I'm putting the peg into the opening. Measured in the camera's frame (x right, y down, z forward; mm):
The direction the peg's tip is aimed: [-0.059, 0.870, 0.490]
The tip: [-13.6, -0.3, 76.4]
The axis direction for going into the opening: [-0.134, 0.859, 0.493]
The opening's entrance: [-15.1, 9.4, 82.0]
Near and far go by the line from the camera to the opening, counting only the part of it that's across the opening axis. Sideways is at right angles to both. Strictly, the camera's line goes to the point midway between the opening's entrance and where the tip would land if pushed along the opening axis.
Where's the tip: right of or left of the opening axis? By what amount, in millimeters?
0.0 mm

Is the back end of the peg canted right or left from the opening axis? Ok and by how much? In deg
Left, 4.2°

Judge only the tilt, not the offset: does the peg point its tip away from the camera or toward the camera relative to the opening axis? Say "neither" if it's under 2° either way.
neither
